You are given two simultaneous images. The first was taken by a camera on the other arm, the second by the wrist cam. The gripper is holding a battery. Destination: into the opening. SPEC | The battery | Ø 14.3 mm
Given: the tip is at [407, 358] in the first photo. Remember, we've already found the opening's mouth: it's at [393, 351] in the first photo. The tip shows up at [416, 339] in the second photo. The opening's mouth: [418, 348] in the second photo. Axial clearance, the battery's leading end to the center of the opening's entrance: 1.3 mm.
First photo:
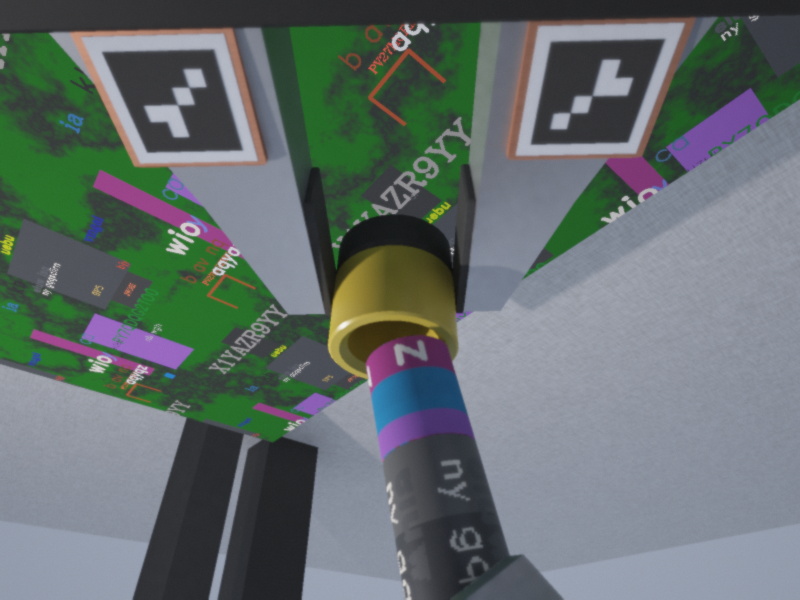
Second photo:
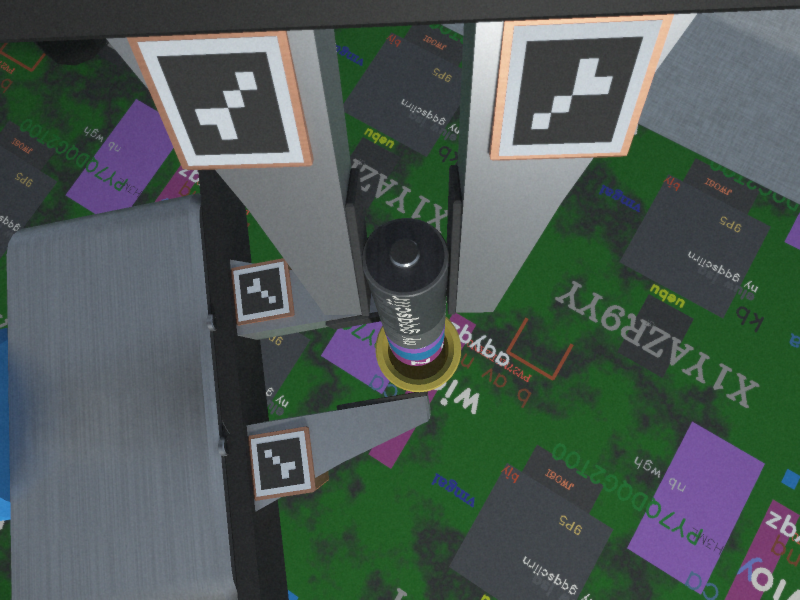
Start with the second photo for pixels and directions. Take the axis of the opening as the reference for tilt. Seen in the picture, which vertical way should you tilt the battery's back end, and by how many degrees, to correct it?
Down, 11°
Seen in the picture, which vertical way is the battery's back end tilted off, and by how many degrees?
Up, 11°
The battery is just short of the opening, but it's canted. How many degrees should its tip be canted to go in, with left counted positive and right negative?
+2°
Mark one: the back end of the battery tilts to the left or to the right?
left
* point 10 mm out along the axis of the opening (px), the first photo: [392, 405]
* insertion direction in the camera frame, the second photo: [0.03, 0.17, 0.99]
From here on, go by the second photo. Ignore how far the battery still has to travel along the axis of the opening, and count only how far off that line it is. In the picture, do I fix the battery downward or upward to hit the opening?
Fix it downward in the picture.
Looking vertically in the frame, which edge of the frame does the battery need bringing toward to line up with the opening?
The bottom edge
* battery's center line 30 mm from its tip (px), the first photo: [451, 548]
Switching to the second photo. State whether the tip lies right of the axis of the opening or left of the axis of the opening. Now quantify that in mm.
0 mm
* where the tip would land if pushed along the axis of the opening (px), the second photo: [416, 339]
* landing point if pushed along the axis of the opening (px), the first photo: [407, 351]
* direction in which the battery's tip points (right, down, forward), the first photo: [-0.18, -0.77, 0.62]
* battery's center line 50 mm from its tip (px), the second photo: [404, 255]
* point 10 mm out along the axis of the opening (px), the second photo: [418, 345]
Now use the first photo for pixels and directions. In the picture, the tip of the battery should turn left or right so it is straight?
right
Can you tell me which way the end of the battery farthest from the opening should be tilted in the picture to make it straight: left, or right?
Left
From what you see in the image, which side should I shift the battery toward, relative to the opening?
The left
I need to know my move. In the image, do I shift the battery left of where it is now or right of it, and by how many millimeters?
Left of it, 2 mm
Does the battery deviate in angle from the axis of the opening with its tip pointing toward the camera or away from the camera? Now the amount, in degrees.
away, 1 degree
